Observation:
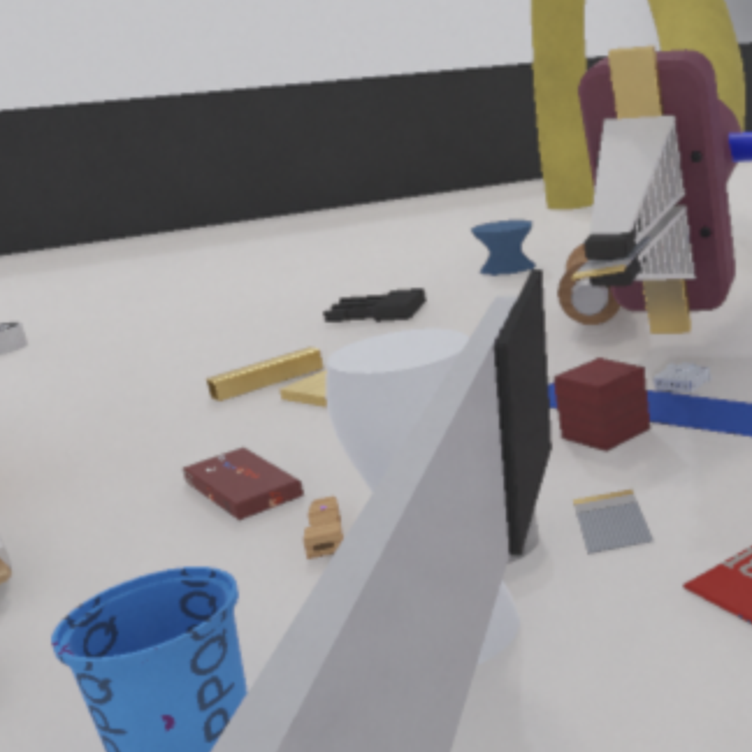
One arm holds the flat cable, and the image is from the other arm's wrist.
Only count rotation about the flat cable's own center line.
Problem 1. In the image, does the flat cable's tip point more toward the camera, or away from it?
toward
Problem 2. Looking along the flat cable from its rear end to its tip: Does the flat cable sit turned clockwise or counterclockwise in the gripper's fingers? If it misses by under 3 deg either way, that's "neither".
clockwise
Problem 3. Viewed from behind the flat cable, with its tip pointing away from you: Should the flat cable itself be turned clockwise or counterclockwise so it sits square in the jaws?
counterclockwise
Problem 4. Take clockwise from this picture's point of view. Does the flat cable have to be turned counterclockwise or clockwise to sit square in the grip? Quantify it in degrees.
clockwise, 8.9 deg
